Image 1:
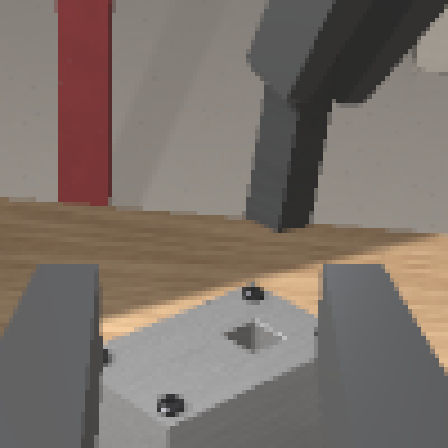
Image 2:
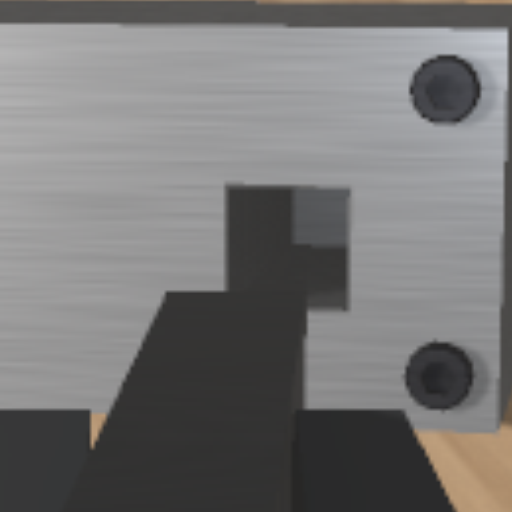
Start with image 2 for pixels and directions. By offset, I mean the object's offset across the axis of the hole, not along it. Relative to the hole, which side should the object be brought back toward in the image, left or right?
Left

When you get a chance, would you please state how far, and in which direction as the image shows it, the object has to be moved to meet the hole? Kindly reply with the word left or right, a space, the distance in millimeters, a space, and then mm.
left 1.4 mm

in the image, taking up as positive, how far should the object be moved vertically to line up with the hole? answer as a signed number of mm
+3.8 mm

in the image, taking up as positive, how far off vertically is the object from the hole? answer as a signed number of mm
-3.8 mm

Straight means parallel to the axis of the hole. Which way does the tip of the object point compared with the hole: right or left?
Left

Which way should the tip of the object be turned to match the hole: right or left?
Right

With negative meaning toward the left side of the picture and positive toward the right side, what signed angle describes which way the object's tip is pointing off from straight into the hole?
-8°
